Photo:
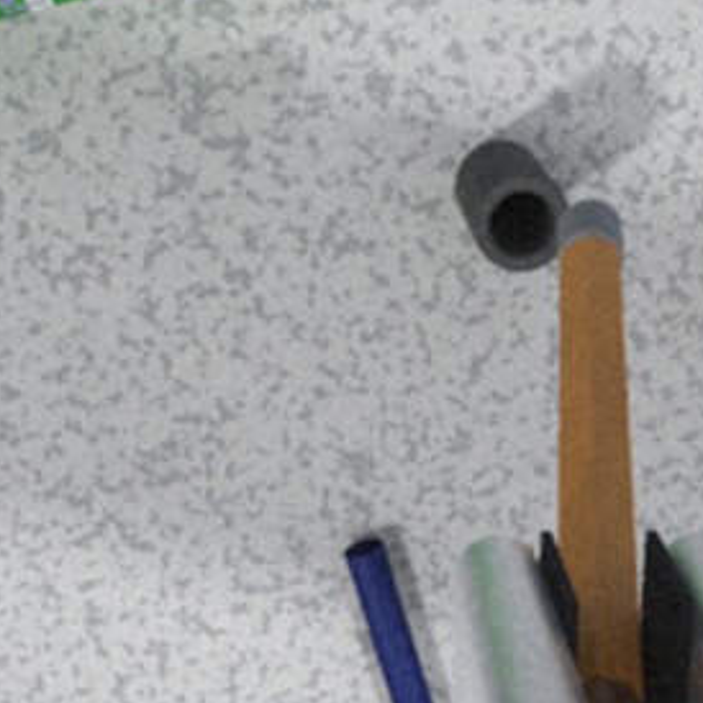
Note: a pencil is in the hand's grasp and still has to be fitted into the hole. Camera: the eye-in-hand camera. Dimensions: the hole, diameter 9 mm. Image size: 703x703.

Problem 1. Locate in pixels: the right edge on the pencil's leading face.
x=613, y=226

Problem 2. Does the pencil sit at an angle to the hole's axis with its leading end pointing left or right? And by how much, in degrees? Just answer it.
7.7° right

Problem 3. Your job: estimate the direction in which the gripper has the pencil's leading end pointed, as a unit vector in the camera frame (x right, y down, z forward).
[0.11, -0.58, 0.81]

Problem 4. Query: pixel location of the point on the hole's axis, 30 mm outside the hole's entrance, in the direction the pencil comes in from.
x=554, y=277

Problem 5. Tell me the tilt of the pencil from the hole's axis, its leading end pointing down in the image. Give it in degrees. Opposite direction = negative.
-12.2

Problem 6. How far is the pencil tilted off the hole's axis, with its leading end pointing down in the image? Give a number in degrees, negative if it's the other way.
-12.2

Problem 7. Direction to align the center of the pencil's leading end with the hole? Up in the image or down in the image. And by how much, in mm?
7 mm down

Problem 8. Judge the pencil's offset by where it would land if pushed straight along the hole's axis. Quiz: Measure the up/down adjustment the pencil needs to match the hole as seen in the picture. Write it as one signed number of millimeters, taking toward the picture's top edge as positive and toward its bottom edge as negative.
-7 mm

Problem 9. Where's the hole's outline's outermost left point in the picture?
x=490, y=224

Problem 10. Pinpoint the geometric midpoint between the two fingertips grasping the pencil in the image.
x=592, y=640

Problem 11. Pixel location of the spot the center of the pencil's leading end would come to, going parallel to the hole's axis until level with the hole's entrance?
x=551, y=174

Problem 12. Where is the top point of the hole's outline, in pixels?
x=524, y=191

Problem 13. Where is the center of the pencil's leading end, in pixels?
x=589, y=225

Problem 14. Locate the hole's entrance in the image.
x=522, y=224

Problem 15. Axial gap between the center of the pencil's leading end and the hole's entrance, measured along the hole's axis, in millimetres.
Hard to tell when looking along the axis: about 11 to 37 mm. A side view would help.
